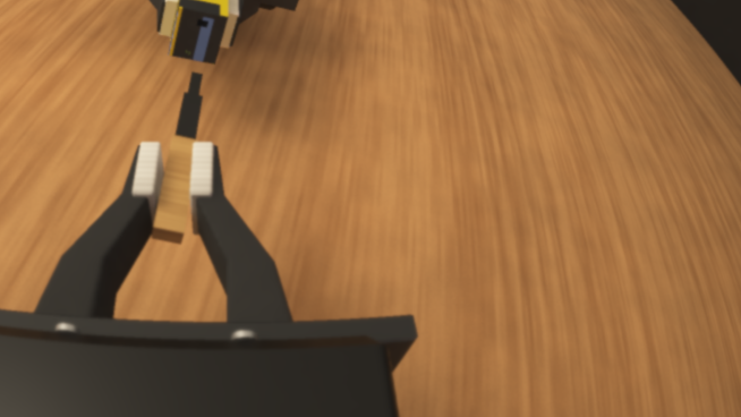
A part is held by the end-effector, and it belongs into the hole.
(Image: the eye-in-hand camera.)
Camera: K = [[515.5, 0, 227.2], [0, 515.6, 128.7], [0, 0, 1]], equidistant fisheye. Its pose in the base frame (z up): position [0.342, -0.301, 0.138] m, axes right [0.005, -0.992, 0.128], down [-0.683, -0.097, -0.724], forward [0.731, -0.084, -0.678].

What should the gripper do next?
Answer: Tilt the part's back end 3° to the right, pivoting on its leading end. Shift the part 1 mm to the right and 3 mm toward the viewer. Then guide it straight in.

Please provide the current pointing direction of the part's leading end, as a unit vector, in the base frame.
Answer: [1.00, -0.06, -0.02]

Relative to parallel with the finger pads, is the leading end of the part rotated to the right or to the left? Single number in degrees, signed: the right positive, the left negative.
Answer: 3

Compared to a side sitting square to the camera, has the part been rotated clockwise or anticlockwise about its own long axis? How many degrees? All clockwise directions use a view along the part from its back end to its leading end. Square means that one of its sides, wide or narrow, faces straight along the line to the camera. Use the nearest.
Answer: Can't tell exactly from this view: somewhere between 8° clockwise and 24° anticlockwise. I'd look again from closer, or from another side.

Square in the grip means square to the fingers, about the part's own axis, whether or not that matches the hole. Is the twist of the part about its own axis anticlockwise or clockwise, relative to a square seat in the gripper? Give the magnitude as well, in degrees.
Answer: Hard to tell from this view: somewhere between 28° clockwise and 3° anticlockwise. A closer look or another angle would help.

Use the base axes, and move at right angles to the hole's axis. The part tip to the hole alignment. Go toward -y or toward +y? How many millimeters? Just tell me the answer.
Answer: 0 mm

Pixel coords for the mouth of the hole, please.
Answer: (202, 23)

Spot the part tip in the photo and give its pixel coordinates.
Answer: (196, 75)

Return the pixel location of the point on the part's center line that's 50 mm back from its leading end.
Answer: (177, 182)

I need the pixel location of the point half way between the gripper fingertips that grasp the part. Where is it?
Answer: (178, 163)

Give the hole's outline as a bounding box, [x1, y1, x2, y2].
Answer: [196, 19, 208, 27]

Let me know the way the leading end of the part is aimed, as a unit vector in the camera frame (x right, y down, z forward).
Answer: [0.06, -0.66, 0.75]

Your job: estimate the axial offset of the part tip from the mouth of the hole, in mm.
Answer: 31 mm

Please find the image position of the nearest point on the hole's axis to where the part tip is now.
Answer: (198, 68)

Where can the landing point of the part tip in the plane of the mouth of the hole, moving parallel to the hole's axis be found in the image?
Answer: (200, 29)

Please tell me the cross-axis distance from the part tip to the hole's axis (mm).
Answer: 3 mm
